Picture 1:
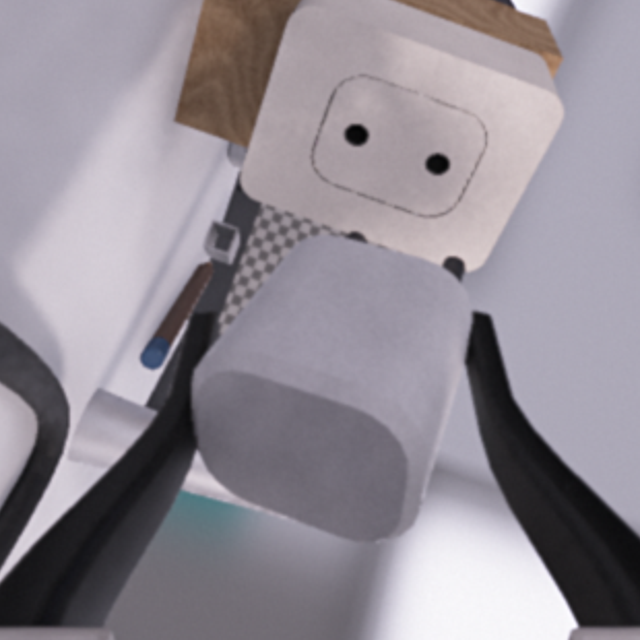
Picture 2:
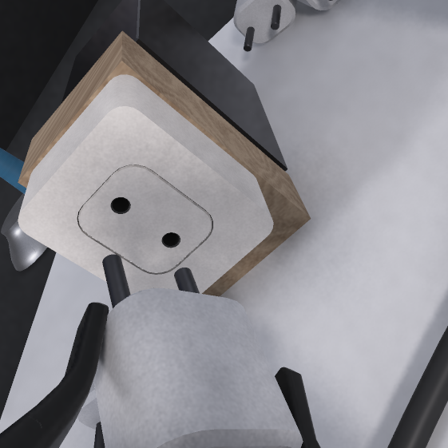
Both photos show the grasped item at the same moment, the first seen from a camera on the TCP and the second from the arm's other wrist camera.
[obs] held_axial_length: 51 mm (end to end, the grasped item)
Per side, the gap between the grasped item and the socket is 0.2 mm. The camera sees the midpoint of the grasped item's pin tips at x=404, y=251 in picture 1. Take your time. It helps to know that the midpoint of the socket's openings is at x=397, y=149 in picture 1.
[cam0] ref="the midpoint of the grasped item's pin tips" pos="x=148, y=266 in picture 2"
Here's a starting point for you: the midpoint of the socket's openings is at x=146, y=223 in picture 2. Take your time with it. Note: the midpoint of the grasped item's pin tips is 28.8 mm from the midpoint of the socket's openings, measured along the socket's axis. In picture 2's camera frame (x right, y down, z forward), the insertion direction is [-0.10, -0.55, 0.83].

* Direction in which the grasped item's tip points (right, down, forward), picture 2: [-0.28, -0.64, 0.71]
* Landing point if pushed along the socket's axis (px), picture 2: x=144, y=201
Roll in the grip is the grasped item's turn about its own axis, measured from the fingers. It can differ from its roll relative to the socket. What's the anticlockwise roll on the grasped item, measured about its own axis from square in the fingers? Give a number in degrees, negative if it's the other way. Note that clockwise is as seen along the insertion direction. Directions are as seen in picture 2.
-4
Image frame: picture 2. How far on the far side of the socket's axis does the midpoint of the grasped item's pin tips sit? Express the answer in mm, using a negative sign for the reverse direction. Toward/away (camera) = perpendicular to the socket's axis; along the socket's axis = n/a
-7
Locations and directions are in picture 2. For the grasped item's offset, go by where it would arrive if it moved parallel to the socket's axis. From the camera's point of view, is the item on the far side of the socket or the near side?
The near side
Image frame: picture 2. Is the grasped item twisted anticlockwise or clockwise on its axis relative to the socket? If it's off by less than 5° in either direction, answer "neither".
Anticlockwise
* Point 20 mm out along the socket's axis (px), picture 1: x=391, y=196
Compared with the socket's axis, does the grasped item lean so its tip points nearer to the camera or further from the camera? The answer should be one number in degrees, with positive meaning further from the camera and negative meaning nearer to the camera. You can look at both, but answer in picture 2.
-8
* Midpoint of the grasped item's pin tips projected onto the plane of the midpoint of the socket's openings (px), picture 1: x=410, y=177
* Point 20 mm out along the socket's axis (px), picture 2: x=149, y=267
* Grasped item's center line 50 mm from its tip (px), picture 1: x=300, y=449
